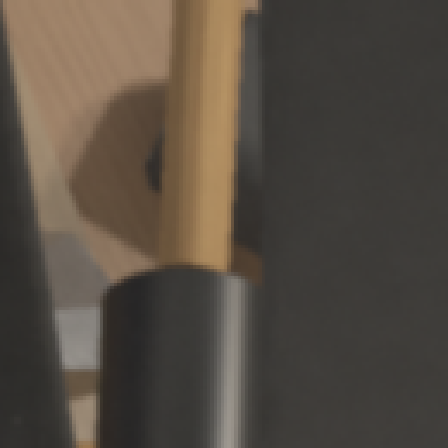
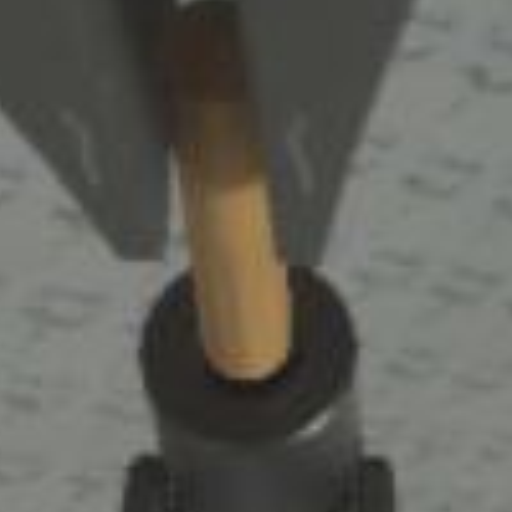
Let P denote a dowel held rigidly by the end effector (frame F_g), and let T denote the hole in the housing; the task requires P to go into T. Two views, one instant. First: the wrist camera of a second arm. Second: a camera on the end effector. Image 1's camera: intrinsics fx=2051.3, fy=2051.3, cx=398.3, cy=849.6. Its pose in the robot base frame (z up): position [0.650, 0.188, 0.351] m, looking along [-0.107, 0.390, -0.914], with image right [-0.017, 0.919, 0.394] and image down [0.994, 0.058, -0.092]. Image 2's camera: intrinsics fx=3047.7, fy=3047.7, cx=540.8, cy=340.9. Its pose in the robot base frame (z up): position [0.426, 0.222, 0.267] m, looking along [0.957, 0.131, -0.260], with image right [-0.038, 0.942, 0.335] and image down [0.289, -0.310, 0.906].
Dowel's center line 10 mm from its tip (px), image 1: (200, 140)
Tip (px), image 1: (192, 276)

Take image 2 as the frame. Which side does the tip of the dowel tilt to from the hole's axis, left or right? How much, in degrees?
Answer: 0.7° left
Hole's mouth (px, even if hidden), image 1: (191, 304)
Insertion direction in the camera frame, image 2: [-0.04, 0.36, 0.93]
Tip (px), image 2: (246, 337)
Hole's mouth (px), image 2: (248, 348)
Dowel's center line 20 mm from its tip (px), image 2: (236, 236)
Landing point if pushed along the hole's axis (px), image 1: (191, 303)
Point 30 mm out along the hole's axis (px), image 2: (216, 131)

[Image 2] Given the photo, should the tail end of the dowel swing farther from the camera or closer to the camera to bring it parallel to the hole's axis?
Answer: Farther

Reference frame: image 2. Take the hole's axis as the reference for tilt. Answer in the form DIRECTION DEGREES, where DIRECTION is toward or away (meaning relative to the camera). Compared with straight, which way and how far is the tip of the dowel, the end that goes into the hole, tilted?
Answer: away 6.1
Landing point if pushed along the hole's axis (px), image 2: (248, 350)
